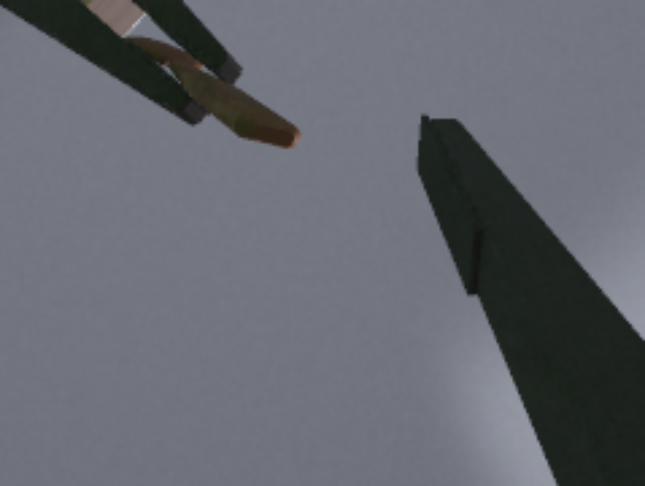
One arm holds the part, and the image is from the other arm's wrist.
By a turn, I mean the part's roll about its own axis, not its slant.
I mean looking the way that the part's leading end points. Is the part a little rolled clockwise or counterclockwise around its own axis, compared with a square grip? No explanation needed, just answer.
Clockwise
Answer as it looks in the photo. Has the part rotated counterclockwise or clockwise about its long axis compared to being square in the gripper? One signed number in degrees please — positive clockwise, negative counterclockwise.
-26
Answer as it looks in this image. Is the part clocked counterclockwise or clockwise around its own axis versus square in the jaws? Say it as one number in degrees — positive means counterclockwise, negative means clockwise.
+26
